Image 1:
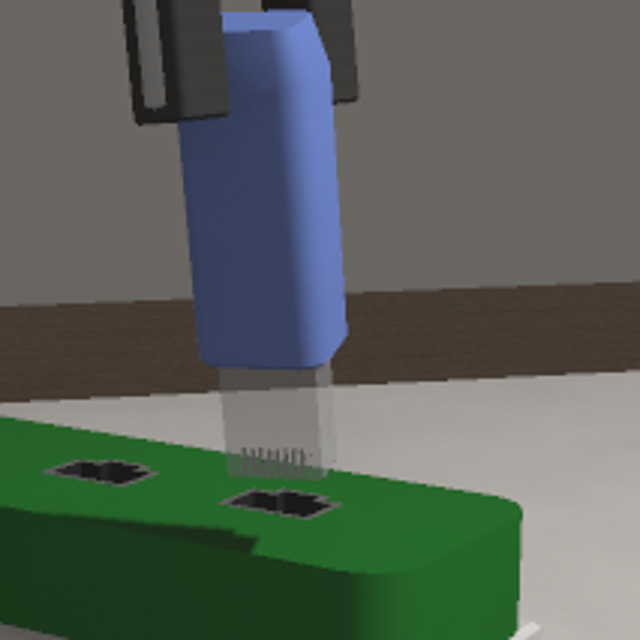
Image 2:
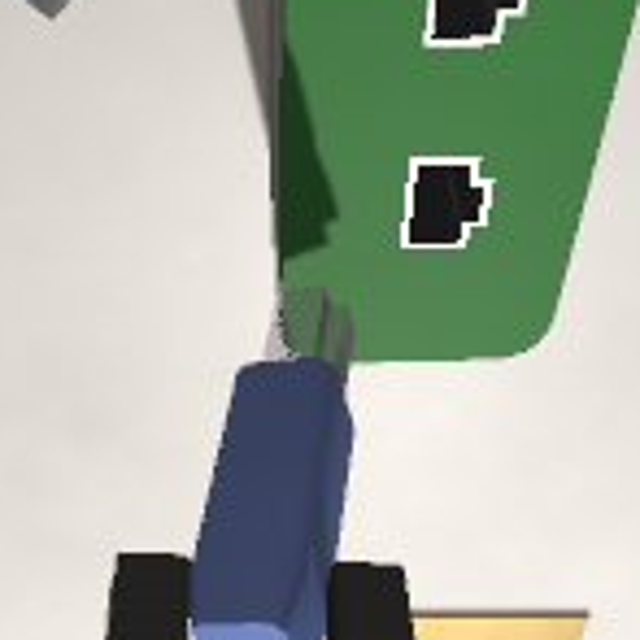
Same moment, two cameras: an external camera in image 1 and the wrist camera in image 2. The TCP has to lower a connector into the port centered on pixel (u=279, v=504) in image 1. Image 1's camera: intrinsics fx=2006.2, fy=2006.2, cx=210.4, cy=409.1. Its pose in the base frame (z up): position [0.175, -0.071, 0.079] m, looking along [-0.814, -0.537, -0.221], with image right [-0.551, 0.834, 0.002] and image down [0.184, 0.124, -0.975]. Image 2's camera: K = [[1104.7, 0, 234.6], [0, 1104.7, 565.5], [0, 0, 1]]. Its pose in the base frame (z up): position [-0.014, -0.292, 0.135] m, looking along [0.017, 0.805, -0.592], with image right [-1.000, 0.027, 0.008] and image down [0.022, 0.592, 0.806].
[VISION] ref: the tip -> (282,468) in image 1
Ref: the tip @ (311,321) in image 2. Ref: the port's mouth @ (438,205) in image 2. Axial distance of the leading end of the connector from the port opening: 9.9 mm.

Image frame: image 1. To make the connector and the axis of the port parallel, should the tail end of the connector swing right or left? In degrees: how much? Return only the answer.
4.6° right

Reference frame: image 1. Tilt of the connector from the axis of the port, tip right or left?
right

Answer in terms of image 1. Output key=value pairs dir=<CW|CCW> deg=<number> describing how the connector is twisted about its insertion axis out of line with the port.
dir=CCW deg=15.4

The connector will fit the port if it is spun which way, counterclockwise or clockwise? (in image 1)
clockwise

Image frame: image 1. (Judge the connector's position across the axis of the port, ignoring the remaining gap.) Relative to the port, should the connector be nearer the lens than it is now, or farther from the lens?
Farther

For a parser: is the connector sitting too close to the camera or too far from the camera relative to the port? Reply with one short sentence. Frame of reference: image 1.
It is too close to the camera.

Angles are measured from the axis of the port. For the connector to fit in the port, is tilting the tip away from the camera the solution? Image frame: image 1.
No

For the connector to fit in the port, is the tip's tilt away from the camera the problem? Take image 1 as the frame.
Yes
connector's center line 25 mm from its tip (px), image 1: (267,267)
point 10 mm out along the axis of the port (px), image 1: (280,428)
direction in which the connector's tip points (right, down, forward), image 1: [0.08, 0.93, 0.37]
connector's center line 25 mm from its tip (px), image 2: (285,459)
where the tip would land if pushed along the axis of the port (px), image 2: (308,273)
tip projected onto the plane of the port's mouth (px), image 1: (282,549)
